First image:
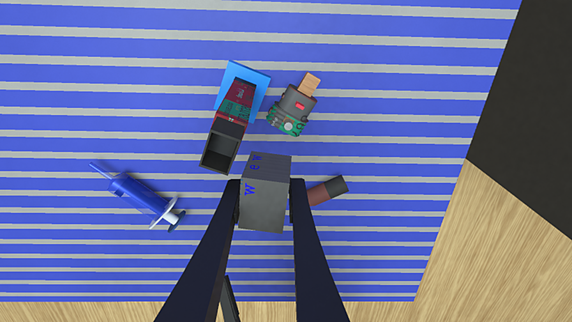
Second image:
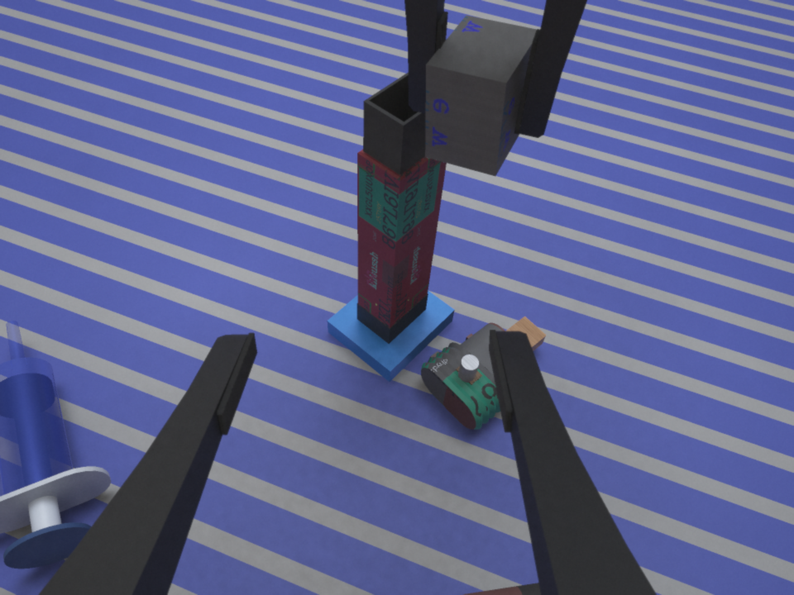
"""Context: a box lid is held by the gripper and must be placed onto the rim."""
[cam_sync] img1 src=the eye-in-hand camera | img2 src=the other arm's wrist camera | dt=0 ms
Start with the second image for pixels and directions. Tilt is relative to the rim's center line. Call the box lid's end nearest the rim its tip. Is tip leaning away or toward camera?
toward

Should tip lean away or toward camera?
away

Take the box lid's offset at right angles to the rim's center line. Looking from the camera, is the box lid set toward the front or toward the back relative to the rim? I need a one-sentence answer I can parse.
It is set toward the front.

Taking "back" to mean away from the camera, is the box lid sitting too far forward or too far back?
too far forward

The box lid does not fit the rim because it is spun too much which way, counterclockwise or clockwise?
counterclockwise

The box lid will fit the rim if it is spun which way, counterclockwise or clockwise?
clockwise

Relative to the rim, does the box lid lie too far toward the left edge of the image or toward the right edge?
It lies too far toward the right edge.

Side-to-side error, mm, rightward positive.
19 mm

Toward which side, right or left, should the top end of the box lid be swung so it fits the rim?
right

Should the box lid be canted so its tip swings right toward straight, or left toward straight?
Left

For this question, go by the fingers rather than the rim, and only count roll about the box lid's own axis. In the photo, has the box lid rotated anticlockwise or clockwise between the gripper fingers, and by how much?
It has rotated 7° clockwise between the fingers.
